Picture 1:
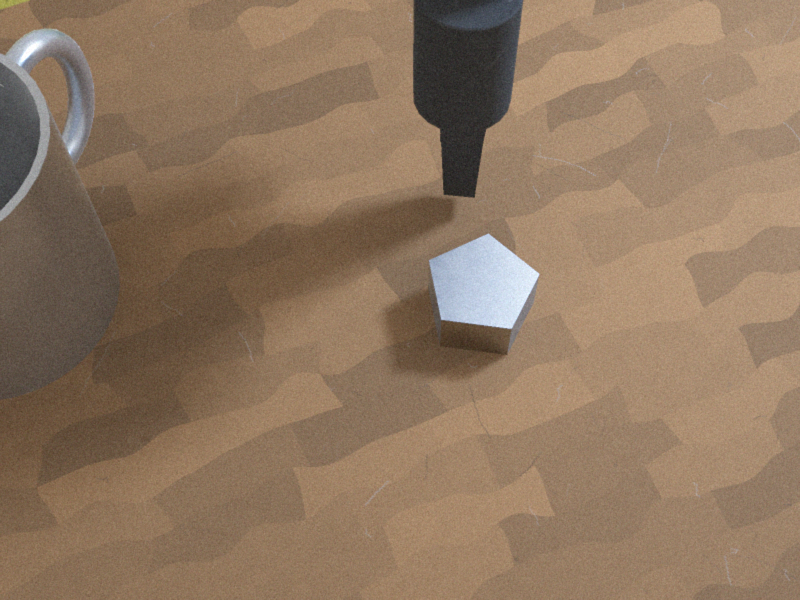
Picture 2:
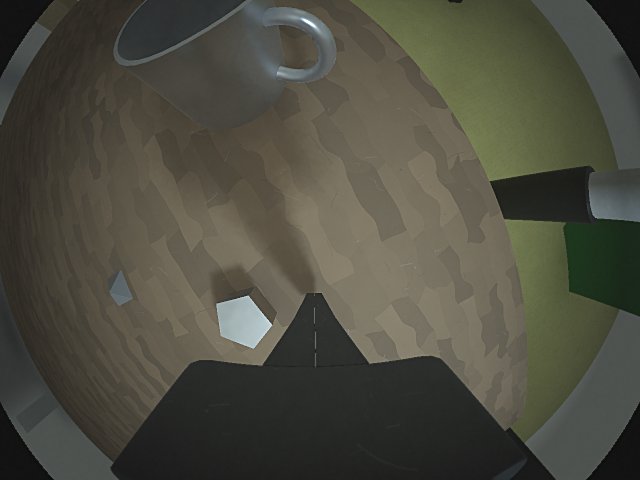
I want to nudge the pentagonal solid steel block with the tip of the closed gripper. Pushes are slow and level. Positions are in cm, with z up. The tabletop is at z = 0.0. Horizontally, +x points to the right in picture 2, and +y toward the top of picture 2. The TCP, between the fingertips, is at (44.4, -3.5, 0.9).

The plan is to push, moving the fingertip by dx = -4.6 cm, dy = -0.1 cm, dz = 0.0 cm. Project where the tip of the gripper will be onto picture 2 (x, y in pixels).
(249, 300)

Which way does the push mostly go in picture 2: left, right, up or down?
left

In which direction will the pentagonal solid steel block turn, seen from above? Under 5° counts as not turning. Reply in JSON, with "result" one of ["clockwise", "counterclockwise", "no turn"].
{"result": "counterclockwise"}

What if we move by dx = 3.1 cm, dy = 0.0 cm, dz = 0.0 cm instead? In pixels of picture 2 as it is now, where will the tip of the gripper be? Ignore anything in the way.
(358, 299)
